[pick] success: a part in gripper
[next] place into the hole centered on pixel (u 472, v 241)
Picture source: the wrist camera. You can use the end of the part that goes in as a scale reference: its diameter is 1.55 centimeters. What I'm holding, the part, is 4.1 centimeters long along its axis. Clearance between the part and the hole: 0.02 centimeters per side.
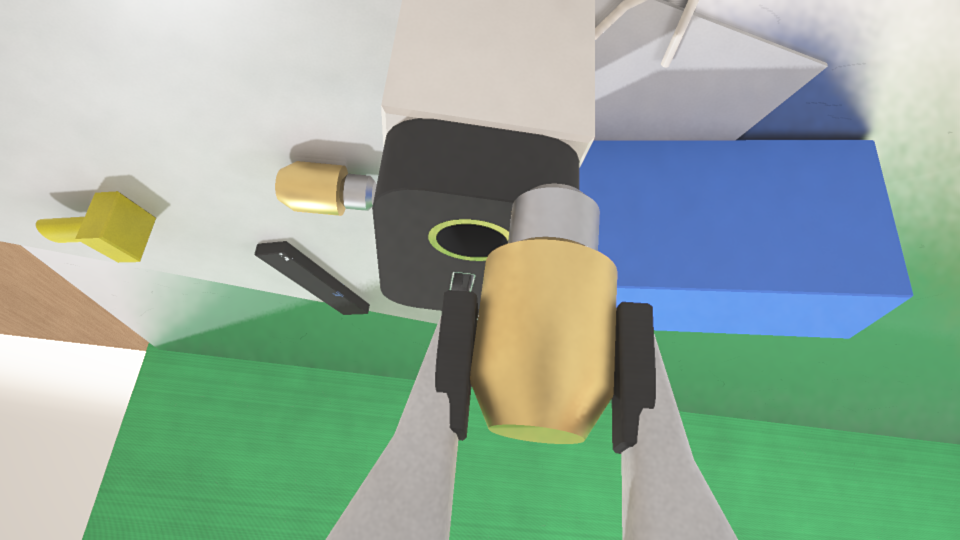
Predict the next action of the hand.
Swing the part's tail end 3 degrees right, pivoting on its tip. Shift the part 16.1 mm left and 23.0 mm away from the camera. Then slide it straight in.
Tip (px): (556, 200)
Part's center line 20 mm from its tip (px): (547, 303)
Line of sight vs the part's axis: 58 degrees
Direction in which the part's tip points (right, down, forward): [0.13, -0.90, 0.41]
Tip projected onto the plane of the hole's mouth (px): (556, 188)
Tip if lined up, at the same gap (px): (471, 251)
